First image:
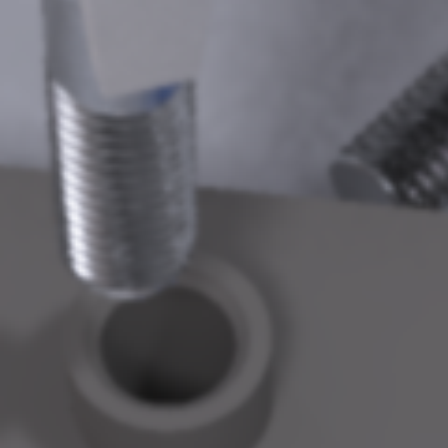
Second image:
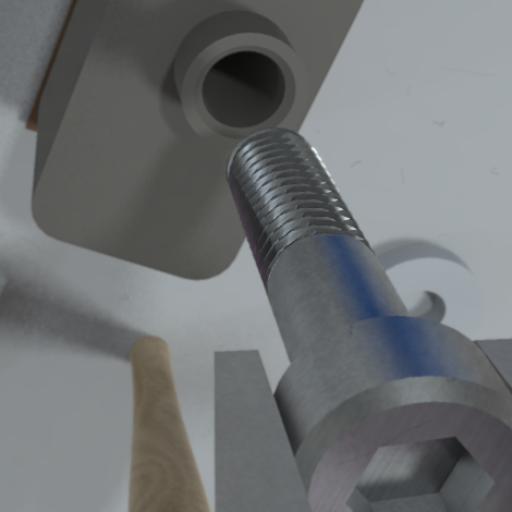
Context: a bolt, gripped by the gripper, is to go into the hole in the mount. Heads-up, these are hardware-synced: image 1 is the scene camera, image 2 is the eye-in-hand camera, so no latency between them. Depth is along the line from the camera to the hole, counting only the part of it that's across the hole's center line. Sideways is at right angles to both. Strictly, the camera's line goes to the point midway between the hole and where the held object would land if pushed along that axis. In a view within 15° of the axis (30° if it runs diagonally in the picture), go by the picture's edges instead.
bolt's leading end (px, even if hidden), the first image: [126, 241]
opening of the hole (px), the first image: [167, 337]
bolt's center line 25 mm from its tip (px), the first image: [121, 115]
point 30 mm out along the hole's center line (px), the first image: [154, 203]
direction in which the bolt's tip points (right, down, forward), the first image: [-0.09, 0.34, 0.94]
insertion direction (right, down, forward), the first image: [-0.05, 0.33, 0.94]
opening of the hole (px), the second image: [245, 93]
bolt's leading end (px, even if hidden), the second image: [271, 167]
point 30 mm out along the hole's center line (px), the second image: [276, 163]
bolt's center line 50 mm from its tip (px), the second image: [352, 344]
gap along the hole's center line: 24.2 mm
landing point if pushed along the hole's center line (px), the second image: [246, 110]
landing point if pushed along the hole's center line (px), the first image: [138, 348]
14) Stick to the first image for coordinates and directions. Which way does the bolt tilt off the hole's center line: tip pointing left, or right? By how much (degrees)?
left, 2 deg
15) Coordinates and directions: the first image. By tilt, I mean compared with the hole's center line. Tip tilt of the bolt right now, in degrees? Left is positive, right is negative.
+2°
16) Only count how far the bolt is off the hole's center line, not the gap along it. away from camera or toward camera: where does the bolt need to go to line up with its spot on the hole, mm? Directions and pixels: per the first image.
away from camera, 1.0 mm
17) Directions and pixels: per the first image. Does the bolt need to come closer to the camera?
No.
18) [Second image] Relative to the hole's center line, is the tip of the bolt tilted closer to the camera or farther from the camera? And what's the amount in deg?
farther, 2 deg
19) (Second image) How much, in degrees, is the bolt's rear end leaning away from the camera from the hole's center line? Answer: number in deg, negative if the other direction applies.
-2
